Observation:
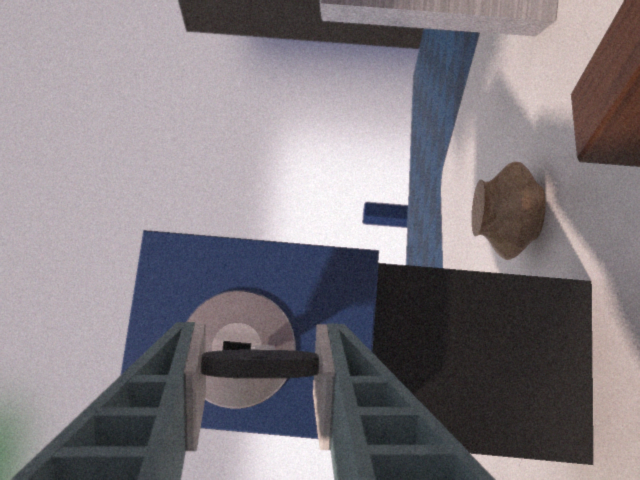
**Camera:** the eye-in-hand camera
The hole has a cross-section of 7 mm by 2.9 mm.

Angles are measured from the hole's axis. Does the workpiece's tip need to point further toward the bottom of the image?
Yes

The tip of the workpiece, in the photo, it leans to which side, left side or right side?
left

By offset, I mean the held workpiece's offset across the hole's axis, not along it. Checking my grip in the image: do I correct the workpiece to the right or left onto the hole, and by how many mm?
Left, 6 mm

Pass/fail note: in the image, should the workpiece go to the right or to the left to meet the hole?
To the left

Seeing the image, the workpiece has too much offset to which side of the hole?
The right

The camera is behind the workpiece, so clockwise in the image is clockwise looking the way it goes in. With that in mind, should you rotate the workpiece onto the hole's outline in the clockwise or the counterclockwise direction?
Rotate it in the clockwise direction.
